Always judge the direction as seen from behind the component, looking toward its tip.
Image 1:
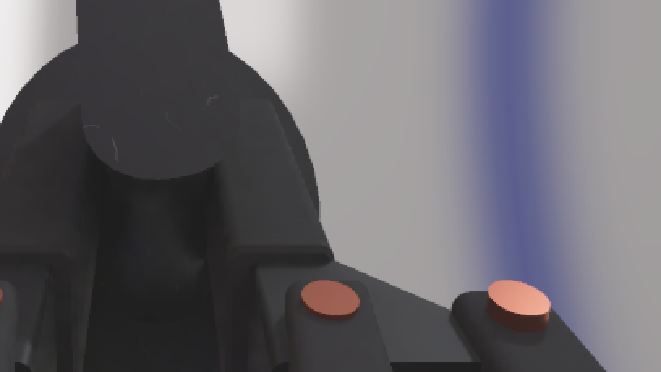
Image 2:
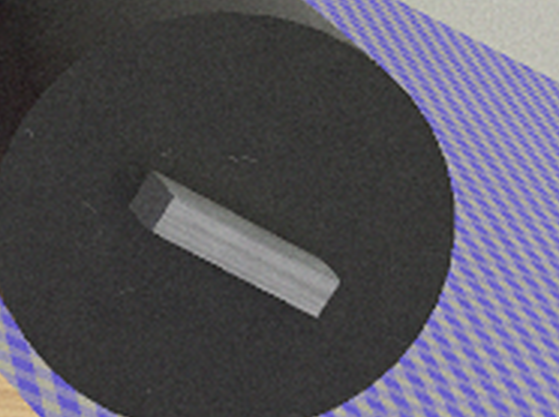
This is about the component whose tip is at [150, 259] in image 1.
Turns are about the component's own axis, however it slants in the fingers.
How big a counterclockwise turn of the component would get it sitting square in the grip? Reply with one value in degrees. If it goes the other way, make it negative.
-6
